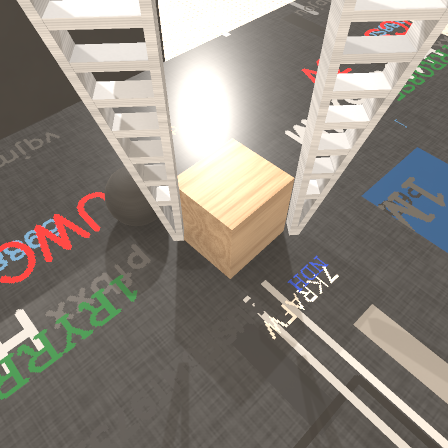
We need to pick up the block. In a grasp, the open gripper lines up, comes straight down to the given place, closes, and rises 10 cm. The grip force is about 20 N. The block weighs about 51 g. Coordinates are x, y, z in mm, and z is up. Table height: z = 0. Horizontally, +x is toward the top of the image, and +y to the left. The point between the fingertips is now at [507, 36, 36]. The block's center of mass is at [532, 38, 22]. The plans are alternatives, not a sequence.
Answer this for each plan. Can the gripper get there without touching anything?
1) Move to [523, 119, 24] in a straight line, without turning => No.
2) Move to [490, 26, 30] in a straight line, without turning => Yes.
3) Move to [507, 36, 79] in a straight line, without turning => Yes.
